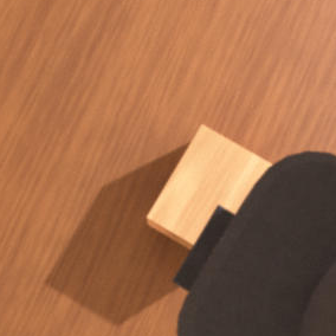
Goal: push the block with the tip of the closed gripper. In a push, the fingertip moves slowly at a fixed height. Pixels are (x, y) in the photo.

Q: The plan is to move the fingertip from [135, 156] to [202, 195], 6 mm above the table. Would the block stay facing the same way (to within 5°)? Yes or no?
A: Yes
